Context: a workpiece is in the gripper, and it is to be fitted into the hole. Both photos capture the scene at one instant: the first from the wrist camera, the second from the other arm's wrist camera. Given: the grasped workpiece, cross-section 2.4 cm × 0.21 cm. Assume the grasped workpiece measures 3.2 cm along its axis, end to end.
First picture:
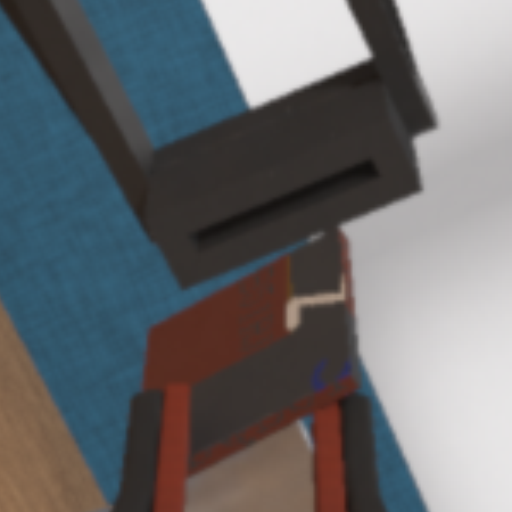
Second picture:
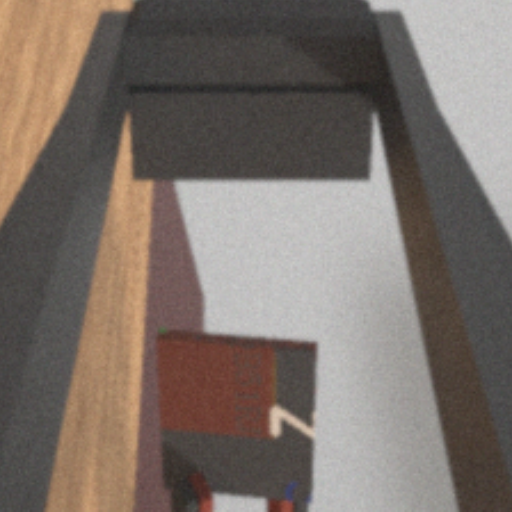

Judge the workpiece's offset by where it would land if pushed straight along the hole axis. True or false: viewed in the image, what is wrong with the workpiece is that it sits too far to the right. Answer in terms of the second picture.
False
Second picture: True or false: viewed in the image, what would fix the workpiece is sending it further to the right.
True
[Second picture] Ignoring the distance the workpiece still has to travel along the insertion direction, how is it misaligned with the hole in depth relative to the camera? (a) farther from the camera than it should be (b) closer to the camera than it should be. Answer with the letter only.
b
